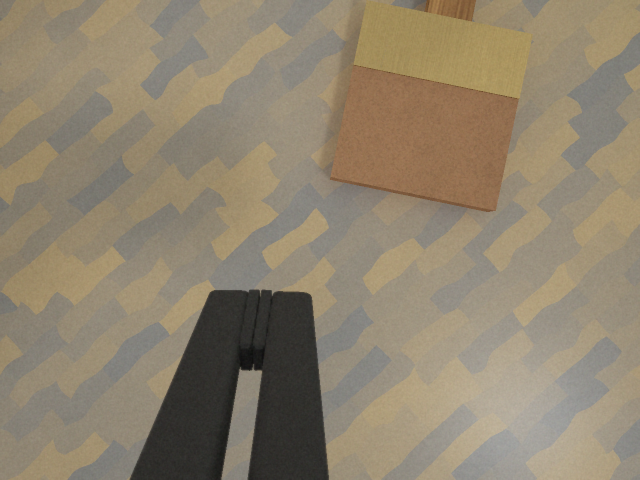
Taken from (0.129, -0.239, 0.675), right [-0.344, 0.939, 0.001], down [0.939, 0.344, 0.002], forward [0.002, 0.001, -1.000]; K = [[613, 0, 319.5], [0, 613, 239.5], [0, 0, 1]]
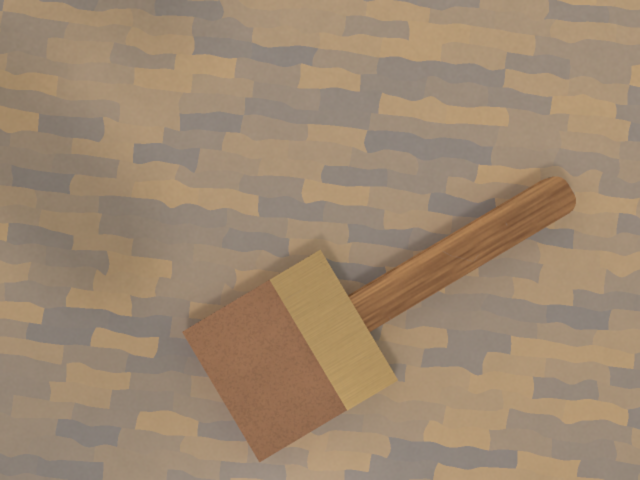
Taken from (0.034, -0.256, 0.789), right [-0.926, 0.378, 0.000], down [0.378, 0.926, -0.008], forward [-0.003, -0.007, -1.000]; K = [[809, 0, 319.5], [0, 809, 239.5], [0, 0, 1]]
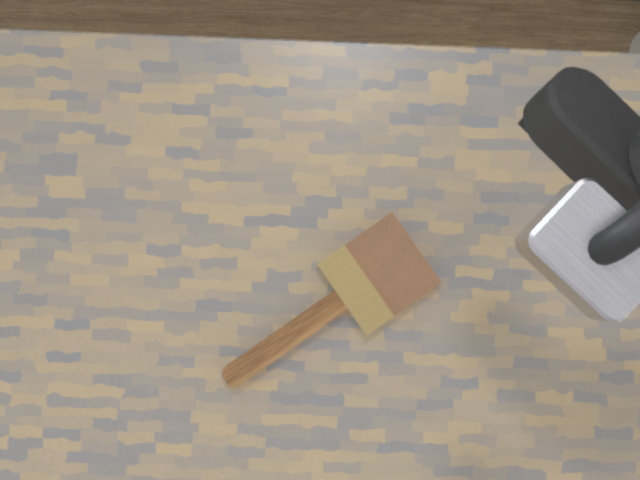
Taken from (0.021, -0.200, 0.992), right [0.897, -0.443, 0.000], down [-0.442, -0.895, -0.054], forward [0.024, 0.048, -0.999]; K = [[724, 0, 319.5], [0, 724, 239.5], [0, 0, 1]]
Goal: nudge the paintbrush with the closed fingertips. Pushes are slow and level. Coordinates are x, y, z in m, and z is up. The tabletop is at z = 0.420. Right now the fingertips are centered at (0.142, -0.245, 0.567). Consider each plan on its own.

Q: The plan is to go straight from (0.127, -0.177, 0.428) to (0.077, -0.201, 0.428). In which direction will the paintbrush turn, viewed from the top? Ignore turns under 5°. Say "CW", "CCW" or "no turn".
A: no turn

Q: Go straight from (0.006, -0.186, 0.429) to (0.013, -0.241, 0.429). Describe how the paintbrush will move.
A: It slides, and turns counterclockwise by about 25° (seen from above).

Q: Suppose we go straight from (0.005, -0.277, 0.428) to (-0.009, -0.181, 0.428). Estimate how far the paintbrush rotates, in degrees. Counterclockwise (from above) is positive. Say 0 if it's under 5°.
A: -41

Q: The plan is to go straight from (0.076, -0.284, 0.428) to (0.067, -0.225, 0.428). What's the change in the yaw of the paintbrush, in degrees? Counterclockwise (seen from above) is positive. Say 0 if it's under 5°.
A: 16

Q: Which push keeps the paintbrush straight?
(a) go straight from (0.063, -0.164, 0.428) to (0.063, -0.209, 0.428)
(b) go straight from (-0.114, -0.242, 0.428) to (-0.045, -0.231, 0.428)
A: (b)

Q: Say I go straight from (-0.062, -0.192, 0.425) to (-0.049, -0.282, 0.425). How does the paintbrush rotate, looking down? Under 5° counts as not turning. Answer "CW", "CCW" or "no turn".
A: CCW

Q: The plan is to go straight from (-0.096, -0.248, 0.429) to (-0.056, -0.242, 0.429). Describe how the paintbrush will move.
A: It slides along with almost no turn.
